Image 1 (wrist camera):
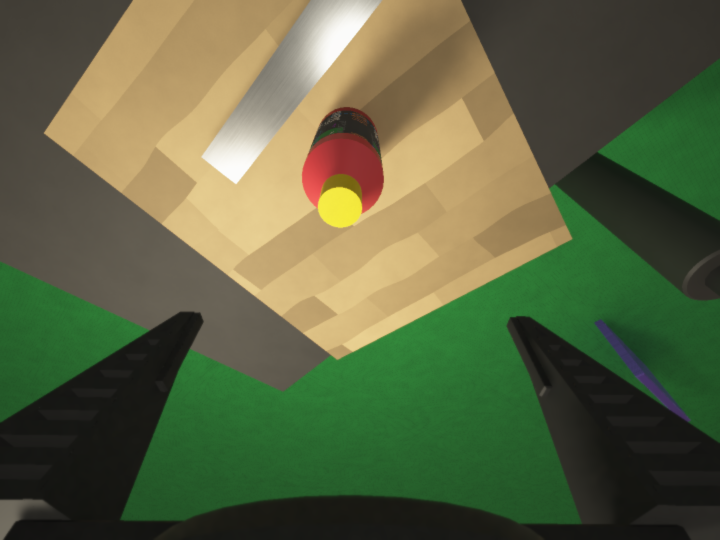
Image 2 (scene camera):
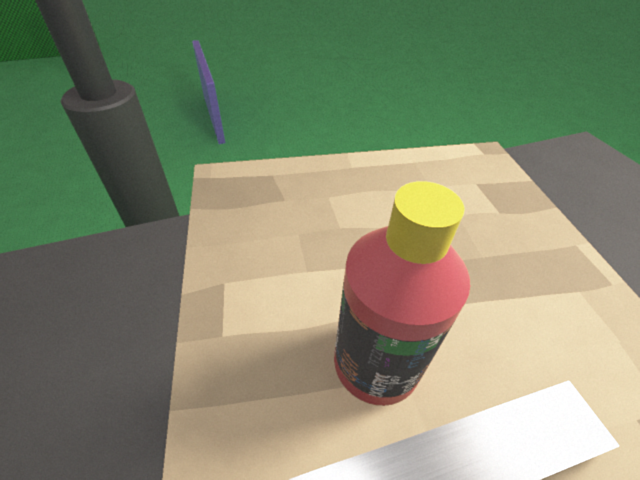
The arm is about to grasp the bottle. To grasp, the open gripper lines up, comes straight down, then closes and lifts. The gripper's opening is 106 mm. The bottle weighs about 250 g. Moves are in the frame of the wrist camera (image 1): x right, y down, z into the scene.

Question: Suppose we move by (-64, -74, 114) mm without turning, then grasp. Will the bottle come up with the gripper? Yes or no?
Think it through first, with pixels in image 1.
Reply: Open fingertips: (188, 185) and (342, 188)
Their height above the table: 123 mm
Way in: a finger hits the bottle at (341, 206).
Answer: No

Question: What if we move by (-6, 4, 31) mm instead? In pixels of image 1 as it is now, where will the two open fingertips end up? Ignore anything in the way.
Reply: (223, 314) and (463, 318)

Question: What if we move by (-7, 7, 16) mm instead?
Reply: (202, 328) and (470, 332)
